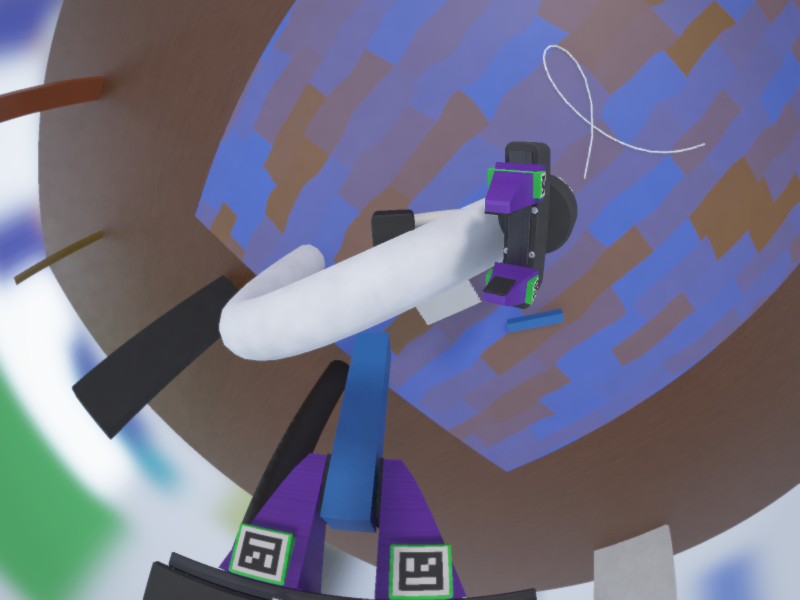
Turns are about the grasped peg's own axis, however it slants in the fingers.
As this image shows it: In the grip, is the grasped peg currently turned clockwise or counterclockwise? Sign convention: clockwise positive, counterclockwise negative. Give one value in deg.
-4.8

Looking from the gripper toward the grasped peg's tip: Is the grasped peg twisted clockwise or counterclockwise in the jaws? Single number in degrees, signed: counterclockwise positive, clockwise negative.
+4.8

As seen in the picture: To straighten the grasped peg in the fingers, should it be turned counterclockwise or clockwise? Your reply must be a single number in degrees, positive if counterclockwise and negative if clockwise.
-4.8
